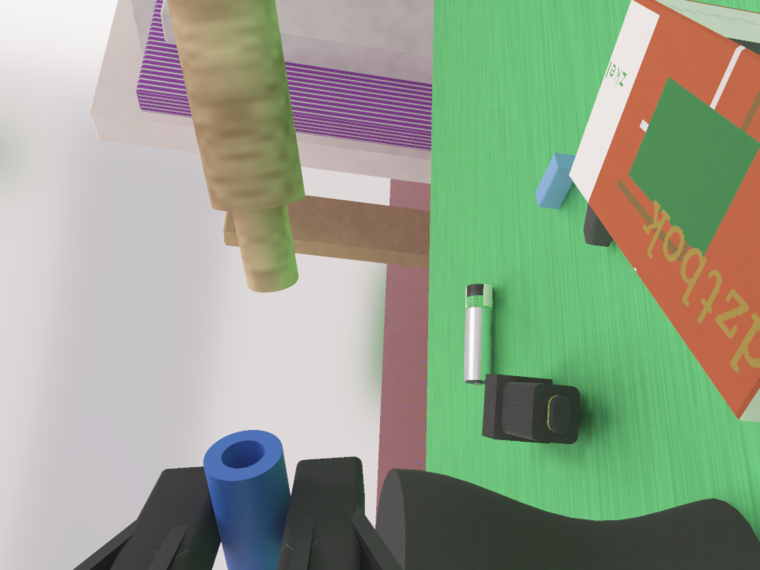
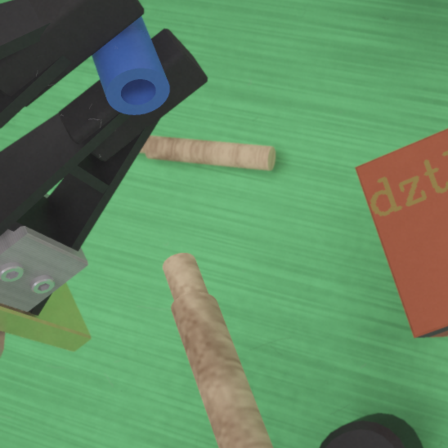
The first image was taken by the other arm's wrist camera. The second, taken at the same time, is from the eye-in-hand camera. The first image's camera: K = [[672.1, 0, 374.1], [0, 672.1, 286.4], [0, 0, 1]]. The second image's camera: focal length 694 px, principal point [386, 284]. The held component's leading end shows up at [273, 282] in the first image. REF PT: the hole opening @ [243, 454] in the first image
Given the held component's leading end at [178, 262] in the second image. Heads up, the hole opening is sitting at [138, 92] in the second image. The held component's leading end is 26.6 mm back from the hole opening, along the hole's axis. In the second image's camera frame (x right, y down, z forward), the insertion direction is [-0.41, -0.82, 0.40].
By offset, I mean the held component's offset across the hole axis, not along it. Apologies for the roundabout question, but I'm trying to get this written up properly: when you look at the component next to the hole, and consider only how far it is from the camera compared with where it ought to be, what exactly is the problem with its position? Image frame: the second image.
It's too far from the camera
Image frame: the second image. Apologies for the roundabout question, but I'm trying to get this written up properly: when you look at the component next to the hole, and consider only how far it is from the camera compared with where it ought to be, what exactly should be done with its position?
Move it closer to the camera
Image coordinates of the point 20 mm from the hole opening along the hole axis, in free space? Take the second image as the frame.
[173, 186]
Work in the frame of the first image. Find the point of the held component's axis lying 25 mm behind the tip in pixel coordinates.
[224, 18]
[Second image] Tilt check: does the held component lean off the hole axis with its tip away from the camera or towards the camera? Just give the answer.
Away
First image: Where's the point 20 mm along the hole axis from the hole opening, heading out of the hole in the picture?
[215, 314]
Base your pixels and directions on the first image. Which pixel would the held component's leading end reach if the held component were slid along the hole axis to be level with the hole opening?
[305, 487]
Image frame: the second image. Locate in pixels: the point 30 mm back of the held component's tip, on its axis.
[239, 429]
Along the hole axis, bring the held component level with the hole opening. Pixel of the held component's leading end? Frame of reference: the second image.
[134, 139]
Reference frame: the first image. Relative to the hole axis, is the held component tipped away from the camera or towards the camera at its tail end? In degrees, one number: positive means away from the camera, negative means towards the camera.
1
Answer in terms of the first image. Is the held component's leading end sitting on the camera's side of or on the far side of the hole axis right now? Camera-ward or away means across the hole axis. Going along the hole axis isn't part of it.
Camera's side
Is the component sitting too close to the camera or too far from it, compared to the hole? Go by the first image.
Too close
